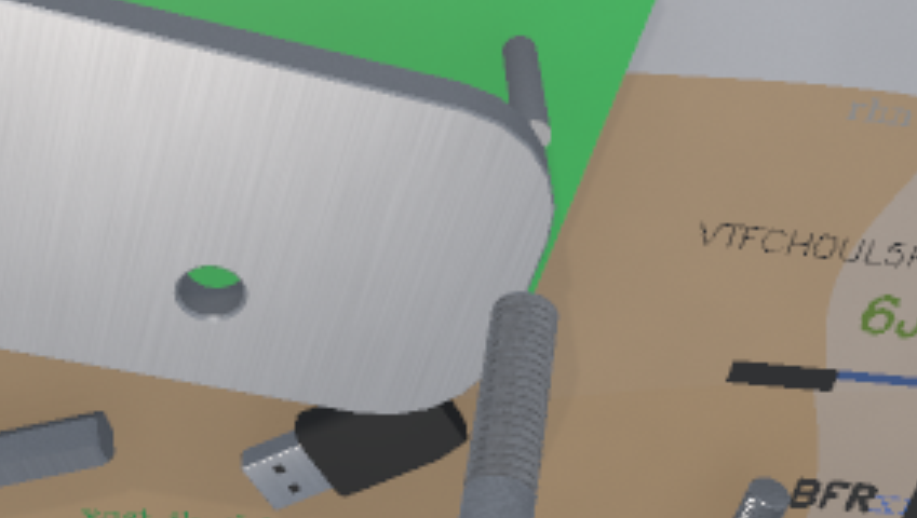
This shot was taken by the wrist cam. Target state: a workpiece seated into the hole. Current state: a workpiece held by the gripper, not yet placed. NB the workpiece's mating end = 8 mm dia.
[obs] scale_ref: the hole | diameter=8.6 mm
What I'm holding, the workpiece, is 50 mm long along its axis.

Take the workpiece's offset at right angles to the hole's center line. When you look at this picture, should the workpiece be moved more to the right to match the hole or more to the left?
left

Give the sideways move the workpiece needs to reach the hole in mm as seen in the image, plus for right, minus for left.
-38.8 mm

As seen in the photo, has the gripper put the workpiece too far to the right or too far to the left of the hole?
It has put it too far to the right.

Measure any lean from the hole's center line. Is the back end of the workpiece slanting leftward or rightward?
It slants leftward.

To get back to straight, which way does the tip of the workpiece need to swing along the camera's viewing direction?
Away from the camera

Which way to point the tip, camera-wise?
Away from the camera.

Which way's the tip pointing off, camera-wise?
Toward the camera.

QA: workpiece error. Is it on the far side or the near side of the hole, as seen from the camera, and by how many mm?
Near side, 17.9 mm

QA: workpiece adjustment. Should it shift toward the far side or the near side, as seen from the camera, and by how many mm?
Far side, 17.9 mm

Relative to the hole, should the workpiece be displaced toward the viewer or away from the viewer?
Away from the viewer
